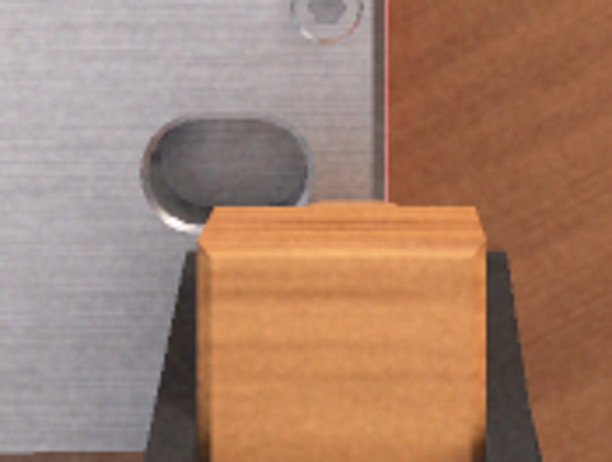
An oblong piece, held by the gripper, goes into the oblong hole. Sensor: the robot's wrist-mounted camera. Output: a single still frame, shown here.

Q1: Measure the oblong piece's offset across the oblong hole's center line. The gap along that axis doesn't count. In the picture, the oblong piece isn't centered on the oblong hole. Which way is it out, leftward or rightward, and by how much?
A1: Rightward, 11.4 mm

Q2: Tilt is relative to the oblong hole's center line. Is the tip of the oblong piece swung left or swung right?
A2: It's swung right.

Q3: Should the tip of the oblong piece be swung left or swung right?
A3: It should be swung left.

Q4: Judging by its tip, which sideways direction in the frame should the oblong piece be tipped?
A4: Left

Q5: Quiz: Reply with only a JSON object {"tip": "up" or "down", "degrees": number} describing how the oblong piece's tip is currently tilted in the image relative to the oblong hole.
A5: {"tip": "up", "degrees": 2.1}

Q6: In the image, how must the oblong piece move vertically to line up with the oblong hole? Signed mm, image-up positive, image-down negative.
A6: +6.7 mm

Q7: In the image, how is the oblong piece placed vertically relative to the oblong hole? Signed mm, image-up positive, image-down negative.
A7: -6.7 mm

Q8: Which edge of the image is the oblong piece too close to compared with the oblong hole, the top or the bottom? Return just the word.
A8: bottom
